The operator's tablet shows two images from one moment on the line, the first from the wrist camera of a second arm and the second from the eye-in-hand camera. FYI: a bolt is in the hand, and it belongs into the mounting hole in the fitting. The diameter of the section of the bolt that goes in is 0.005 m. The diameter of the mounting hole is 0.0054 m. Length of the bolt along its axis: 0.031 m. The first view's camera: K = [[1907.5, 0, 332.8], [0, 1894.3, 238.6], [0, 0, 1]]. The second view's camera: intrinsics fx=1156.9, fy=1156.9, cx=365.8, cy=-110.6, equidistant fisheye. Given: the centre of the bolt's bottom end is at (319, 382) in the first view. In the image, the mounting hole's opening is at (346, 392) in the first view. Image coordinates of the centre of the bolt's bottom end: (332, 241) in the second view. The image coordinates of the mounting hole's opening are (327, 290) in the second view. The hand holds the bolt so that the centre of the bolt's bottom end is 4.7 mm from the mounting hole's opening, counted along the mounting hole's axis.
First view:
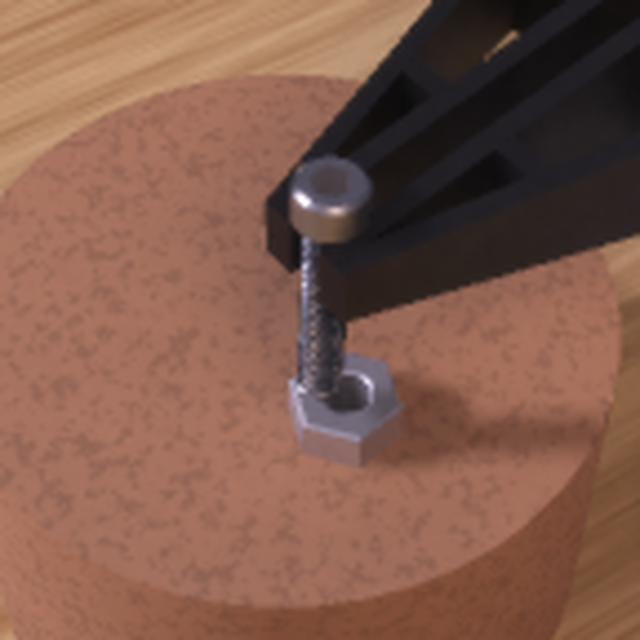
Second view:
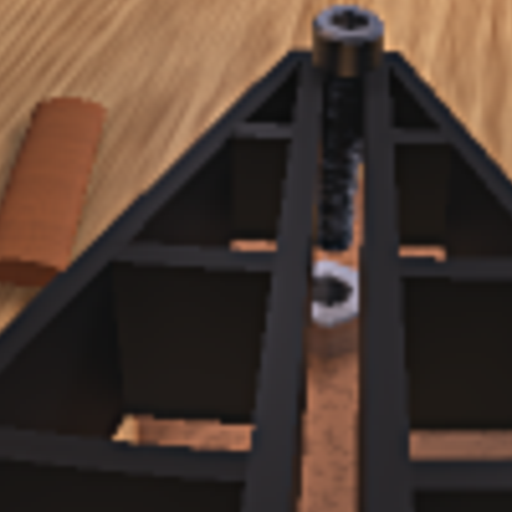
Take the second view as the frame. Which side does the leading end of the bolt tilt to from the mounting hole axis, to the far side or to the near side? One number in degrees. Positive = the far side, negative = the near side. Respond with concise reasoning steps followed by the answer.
Leading end at (332, 241)
30 mm back along its center line: (348, 27)
If it were straight, that would be at (343, 20)
The difference has a component of 6.9 px to the near side
At about 4.12 px/mm, that's 6.9 / 4.12 = 1.7 mm
Its back end leans asin(1.7 / 30) = 3° that way, so its leading end points to the far side
Answer: +3

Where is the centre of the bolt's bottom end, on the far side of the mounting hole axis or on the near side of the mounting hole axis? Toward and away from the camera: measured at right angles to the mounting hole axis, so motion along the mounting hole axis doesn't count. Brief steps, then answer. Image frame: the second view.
The second view: leading end at (332, 241), mounting hole at (327, 290)
The first view: leading end at (319, 382), mounting hole at (346, 392)
Let g be the gap along the axis, d the offset away from the second view's camera, and s the offset to the right in the second view
s ≈ 0.3 mm
In the second view it looks 5.9 mm out along the axis: 0.77 g + 0.64 d = 5.9
In the first view it looks 1.0 mm out along the axis: 0.58 g - 0.54 d + 0.61 s = 1.0
Solving: g = 4.7 mm, d = 3.5 mm
Answer: Far side

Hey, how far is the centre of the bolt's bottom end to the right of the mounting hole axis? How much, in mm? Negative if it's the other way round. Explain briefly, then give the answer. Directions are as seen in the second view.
Leading end at (332, 241), mounting hole at (327, 290)
Gap along the axis ≈ 4.7 mm
Pushed straight in, it lands at (331, 271)
Its miss has a component of 2.5 px right
Scale that way ≈ 8.26 px/mm
Offset = 2.5 / 8.26 = 0.3 mm
Answer: +0.3
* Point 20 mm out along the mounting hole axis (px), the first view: (349, 279)
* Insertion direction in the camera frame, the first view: [-0.01, 0.64, 0.77]
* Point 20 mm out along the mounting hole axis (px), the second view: (334, 152)
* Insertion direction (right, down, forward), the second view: [-0.05, 0.94, 0.34]
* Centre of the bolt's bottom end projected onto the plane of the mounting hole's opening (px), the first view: (319, 407)
